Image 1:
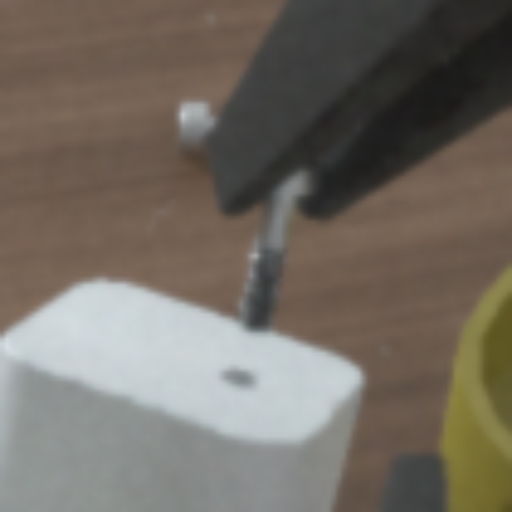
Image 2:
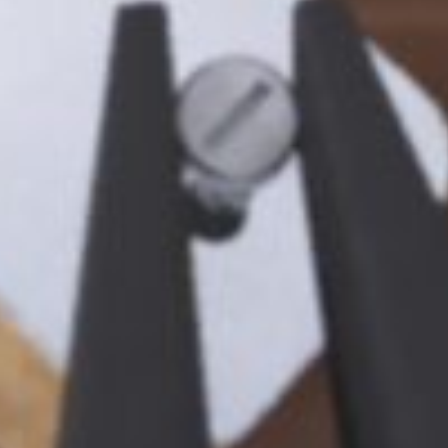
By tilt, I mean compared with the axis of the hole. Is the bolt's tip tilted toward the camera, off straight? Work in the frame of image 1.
Yes.

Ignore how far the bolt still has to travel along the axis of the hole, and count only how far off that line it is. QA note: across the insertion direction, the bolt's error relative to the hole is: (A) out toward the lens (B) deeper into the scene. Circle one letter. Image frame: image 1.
B

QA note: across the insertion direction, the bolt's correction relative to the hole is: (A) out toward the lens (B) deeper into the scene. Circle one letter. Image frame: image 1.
A

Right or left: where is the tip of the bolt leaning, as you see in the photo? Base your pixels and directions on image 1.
right

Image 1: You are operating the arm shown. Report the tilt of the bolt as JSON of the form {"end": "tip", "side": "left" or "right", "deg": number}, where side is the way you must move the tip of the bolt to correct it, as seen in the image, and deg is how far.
{"end": "tip", "side": "left", "deg": 2}

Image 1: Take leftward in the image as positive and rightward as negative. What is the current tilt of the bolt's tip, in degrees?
-2°
